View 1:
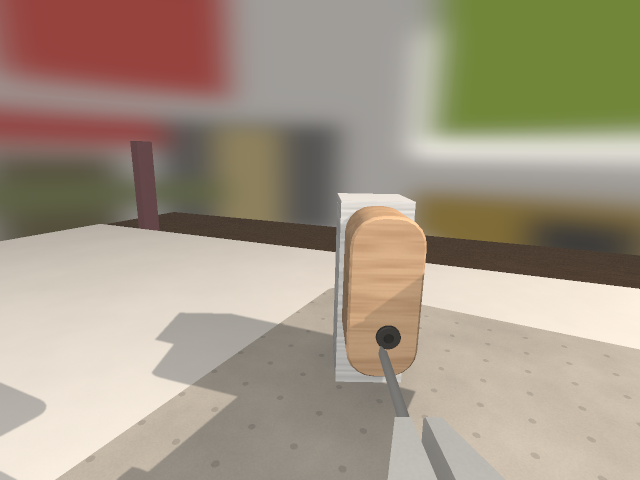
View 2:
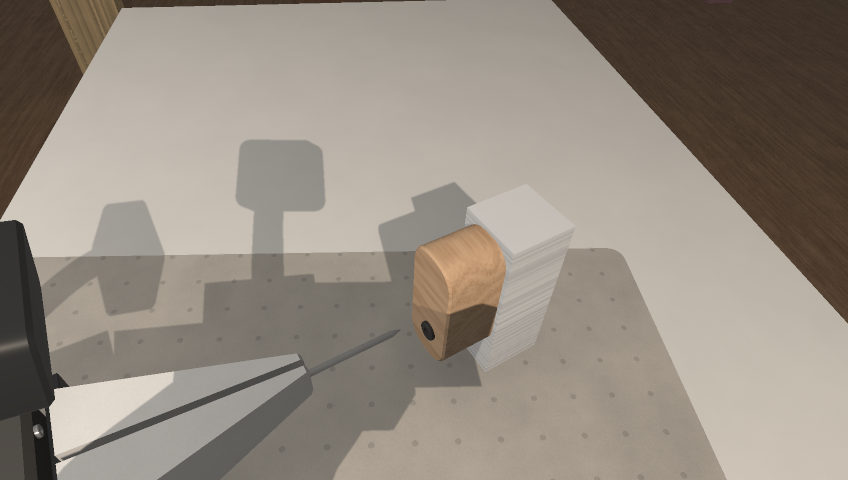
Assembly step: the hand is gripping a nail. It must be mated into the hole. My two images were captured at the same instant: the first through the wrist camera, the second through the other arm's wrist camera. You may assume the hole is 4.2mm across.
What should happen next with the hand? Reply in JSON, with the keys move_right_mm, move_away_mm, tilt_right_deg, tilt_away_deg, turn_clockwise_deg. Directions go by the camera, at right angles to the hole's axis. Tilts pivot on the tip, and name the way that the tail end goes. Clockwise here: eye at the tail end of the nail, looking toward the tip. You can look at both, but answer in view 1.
{"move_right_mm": 3.9, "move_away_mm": 4.7, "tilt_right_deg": 0, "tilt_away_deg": 0, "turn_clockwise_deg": 0}
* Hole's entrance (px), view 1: [388, 338]
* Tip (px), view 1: [380, 346]
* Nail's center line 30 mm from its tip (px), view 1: [398, 402]
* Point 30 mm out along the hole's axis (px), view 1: [407, 386]
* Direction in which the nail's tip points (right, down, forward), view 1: [0.00, -0.23, 0.97]
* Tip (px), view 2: [400, 329]
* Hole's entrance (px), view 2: [426, 331]
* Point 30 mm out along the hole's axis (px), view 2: [369, 359]
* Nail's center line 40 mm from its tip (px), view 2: [321, 367]
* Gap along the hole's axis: 11.1 mm
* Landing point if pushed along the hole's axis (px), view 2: [420, 319]
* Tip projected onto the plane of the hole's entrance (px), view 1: [375, 331]
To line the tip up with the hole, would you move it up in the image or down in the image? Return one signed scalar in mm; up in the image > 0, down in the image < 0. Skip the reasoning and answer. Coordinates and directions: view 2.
-6.1
